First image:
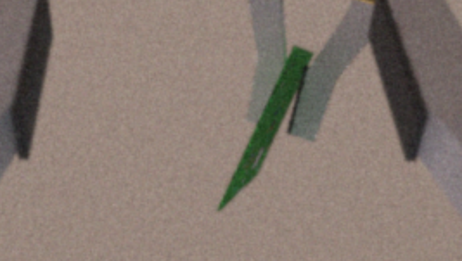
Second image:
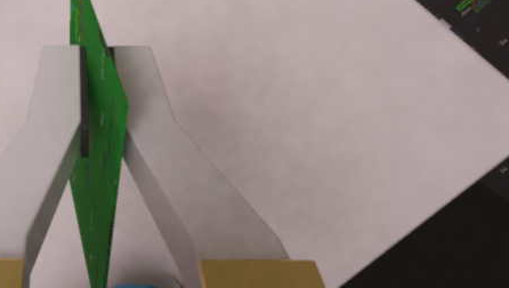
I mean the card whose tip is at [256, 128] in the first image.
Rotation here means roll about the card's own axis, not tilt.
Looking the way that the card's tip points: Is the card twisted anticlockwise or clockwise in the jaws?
anticlockwise
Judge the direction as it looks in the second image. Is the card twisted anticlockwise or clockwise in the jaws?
anticlockwise
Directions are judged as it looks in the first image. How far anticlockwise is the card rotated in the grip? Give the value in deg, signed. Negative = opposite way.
-10
